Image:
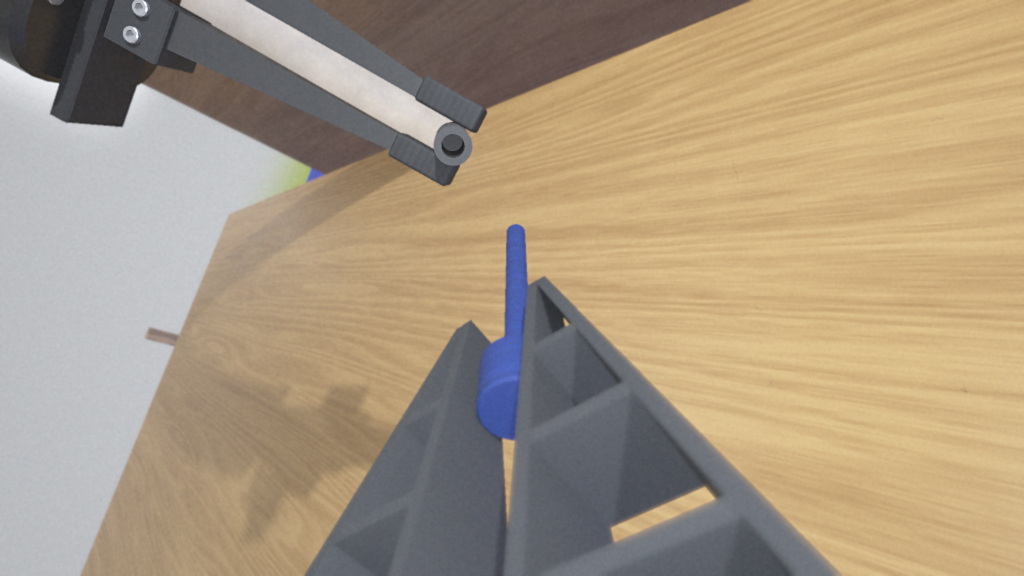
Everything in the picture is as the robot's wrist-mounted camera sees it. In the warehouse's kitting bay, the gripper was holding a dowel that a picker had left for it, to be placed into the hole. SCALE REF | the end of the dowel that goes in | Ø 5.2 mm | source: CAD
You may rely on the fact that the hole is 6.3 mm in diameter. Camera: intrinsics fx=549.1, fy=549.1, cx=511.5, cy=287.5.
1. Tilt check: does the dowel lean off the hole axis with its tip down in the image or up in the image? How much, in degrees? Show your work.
Tip at (515,232)
50 mm back along its center line: (517,334)
If it were straight, that would be at (546,291)
The difference has a component of 43.9 px down in the image
At about 4.78 px/mm, that's 43.9 / 4.78 = 9.2 mm
Its back end leans asin(9.2 / 50) = 11° that way, so its tip points up in the image
Final answer: 11 degrees up
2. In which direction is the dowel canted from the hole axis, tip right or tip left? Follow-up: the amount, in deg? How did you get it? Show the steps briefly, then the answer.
Tip at (515,232)
50 mm back along its center line: (517,334)
If it were straight, that would be at (546,291)
The difference has a component of 28.0 px left
At about 5.09 px/mm, that's 28.0 / 5.09 = 5.5 mm
Its back end leans asin(5.5 / 50) = 6° that way, so its tip points right
Final answer: 6 degrees right
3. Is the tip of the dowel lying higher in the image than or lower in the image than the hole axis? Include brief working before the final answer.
Tip at (515,232), hole at (453,146)
Gap along the axis ≈ 4.2 mm
Pushed straight in, it lands at (514,229)
Its miss has a component of 84.3 px down in the image
Scale that way ≈ 3.64 px/mm
Offset = 84.3 / 3.64 = 23.2 mm
Final answer: lower
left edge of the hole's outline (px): (441,146)
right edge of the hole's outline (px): (464,145)
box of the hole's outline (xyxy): [441, 134, 464, 157]
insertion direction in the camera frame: [-0.11, -0.32, 0.94]
